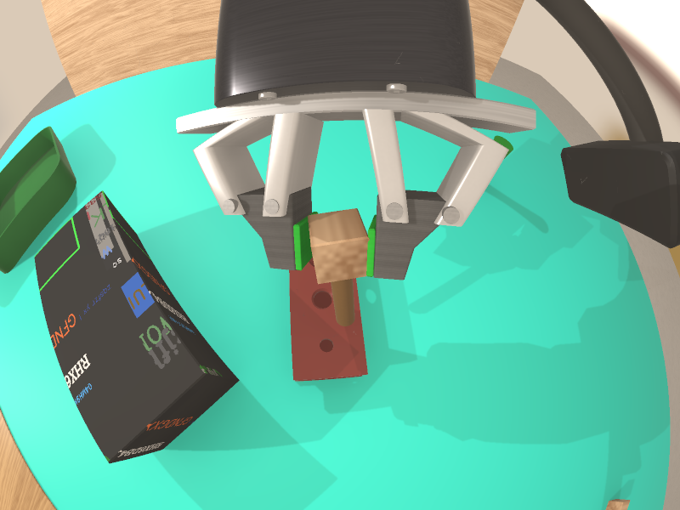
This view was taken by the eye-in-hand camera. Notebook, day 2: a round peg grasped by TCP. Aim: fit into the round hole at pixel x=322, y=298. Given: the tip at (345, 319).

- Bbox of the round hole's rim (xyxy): [313, 290, 332, 307]
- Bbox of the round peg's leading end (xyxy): [338, 313, 353, 325]
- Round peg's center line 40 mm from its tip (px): (338, 247)
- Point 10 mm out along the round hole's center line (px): (324, 291)
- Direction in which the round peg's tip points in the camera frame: [0.07, 0.75, 0.66]
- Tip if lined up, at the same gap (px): (323, 293)
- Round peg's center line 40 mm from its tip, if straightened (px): (362, 283)
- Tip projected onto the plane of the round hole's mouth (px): (343, 323)
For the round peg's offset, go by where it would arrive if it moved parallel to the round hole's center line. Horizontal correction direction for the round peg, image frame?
left
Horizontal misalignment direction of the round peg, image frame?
right
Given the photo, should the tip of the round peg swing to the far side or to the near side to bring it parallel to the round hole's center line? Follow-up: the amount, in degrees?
Far side, 17°
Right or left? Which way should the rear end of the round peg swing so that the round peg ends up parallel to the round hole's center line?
Right
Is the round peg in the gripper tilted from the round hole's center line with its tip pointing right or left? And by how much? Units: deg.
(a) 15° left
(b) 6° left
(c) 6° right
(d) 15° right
d
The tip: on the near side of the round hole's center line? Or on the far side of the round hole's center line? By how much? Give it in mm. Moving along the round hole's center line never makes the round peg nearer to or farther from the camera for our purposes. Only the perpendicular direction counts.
Near side, 9 mm
